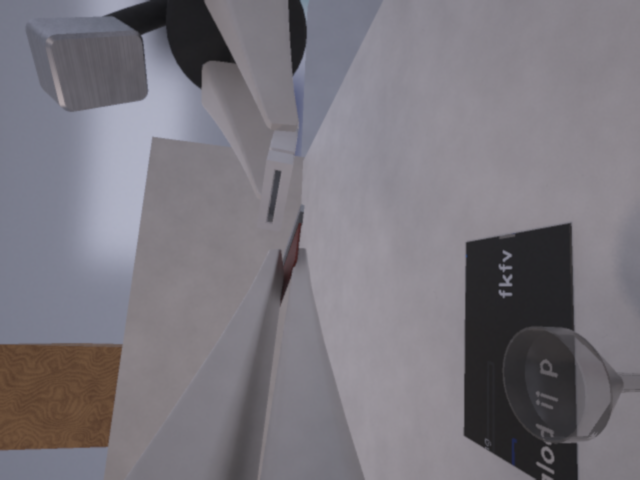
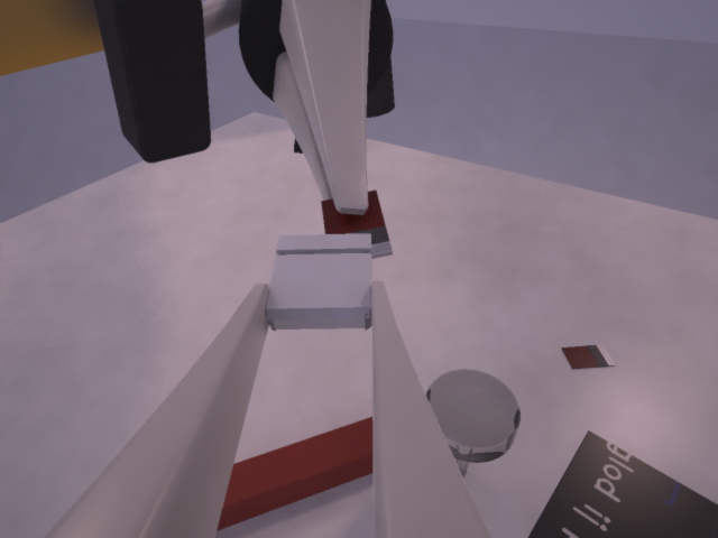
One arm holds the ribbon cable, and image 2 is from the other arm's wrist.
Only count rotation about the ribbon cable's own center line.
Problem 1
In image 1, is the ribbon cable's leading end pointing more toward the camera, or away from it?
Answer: Away
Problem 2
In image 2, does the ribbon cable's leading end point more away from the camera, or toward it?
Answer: Toward
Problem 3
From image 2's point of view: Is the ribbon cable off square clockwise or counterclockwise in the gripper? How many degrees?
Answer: 22° counterclockwise
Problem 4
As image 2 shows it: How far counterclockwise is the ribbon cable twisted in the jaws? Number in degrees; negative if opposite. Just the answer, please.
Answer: 22
